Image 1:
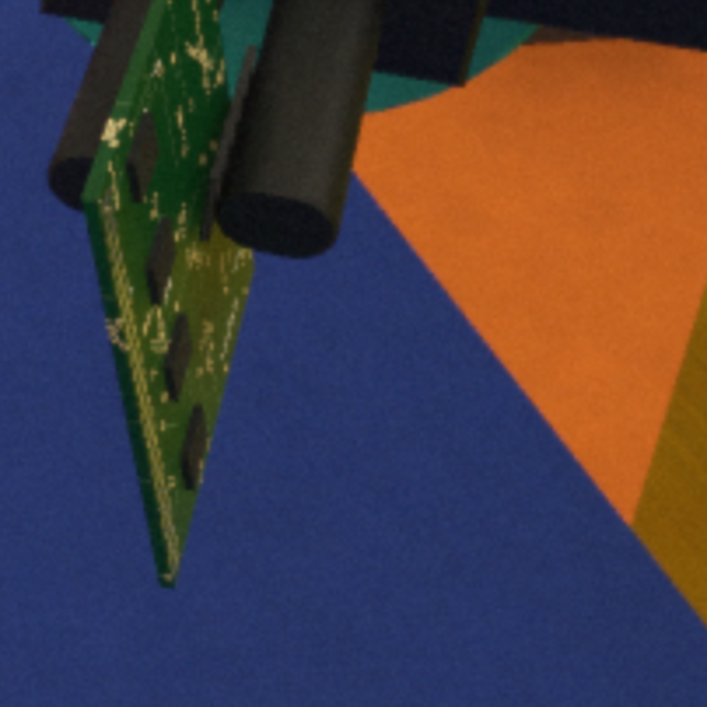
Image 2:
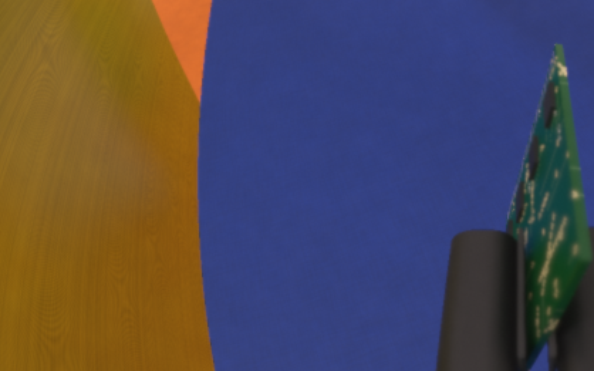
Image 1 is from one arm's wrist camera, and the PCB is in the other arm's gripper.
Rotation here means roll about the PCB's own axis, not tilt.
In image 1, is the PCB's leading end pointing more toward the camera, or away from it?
Toward
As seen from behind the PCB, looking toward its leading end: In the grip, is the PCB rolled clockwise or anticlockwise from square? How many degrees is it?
Clockwise, 13 degrees
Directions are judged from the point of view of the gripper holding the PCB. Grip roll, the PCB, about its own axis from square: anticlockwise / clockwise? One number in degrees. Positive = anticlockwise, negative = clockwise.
-13
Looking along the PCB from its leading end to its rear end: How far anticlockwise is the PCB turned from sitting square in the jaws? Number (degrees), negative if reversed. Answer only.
13
